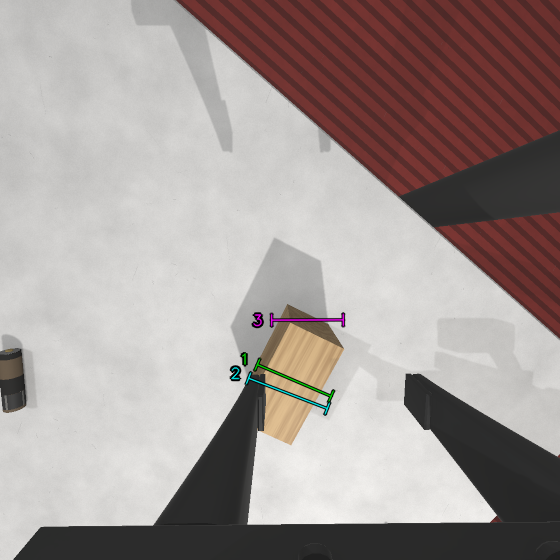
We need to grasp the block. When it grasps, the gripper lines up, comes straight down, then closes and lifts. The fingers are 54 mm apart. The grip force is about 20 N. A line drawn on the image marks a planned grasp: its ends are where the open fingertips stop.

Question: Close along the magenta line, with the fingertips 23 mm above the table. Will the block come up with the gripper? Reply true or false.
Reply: false
